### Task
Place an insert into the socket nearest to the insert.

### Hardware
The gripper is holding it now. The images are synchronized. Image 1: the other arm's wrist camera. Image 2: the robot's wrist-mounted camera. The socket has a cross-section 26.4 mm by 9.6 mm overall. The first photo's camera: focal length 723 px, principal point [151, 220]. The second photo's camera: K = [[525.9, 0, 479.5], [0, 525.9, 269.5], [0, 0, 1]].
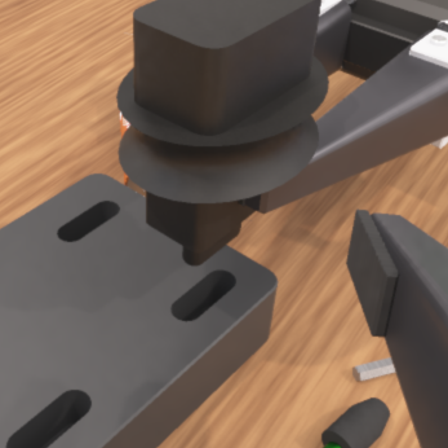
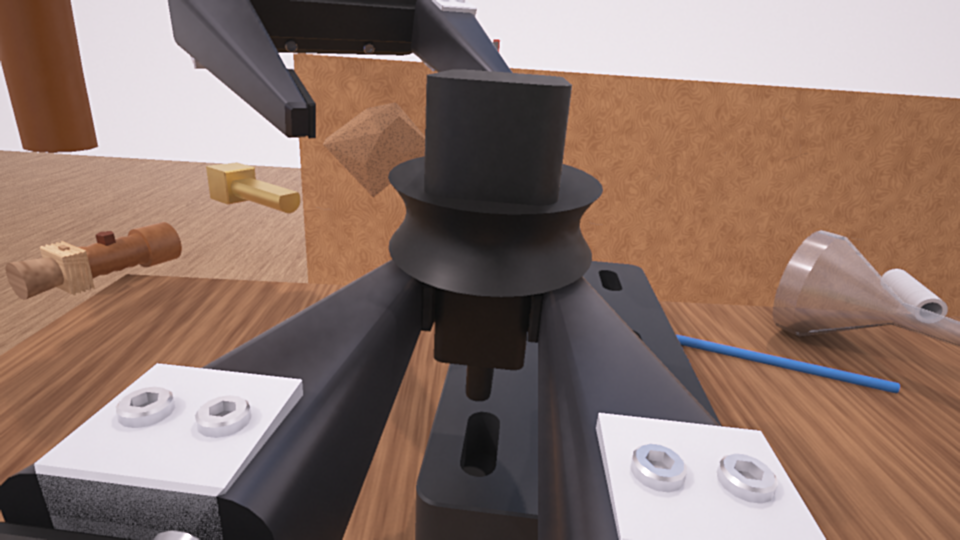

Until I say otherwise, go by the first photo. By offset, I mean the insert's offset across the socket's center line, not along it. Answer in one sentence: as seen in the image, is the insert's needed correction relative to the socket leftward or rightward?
Its needed correction is leftward.
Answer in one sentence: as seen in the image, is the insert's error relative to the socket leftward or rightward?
Its error is rightward.
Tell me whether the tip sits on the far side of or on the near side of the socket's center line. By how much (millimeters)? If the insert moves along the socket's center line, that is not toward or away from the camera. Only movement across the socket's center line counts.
near side, 0.5 mm
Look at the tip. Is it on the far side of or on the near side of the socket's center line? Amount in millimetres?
near side, 0.5 mm
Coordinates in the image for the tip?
[212, 244]
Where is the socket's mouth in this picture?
[204, 294]
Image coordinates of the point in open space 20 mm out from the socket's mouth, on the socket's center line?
[207, 247]
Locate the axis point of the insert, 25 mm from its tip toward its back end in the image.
[217, 175]
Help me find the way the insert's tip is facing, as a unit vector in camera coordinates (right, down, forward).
[0.00, 0.76, 0.65]
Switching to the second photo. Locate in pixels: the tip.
[481, 375]
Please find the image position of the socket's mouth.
[481, 441]
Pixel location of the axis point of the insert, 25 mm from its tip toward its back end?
[487, 288]
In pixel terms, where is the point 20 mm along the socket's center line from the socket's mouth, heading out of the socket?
[486, 380]
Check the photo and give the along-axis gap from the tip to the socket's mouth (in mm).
21.5 mm
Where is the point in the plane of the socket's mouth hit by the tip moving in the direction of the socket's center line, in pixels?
[476, 441]
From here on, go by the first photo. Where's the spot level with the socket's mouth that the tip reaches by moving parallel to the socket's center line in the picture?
[208, 296]
